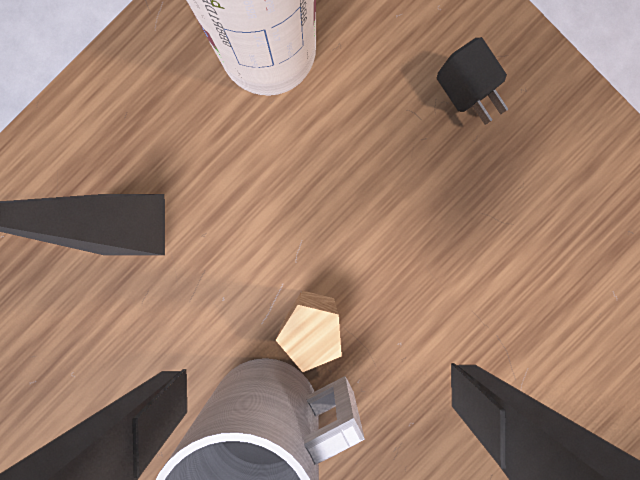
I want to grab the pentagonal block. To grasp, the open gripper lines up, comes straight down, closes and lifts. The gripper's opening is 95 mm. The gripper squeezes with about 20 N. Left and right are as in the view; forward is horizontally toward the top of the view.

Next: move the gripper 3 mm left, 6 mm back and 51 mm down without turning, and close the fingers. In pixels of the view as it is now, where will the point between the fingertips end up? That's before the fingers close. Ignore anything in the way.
(312, 347)

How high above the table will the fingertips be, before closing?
49 mm

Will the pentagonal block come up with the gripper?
No.

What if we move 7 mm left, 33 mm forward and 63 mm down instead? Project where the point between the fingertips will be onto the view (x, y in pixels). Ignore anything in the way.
(307, 274)

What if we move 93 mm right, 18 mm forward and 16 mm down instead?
(541, 323)
